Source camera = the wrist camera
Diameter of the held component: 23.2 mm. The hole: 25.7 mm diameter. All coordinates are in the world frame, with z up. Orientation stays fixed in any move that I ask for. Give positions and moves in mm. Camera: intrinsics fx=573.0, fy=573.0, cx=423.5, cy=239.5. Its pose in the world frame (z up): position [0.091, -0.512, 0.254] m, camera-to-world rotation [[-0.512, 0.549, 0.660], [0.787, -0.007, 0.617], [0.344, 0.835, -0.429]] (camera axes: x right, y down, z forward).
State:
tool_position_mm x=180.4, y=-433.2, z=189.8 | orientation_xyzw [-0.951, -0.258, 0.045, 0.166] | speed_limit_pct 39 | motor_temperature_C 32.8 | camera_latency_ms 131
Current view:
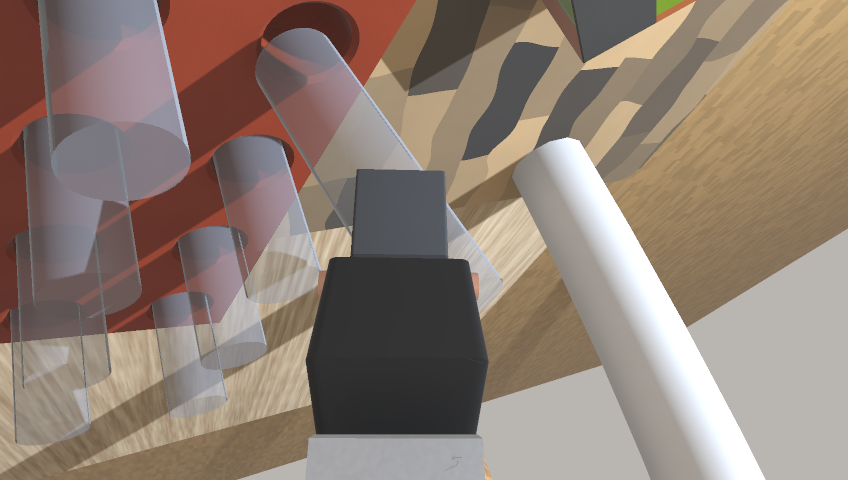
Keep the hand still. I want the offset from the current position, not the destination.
x=0.0, y=0.0, z=0.0
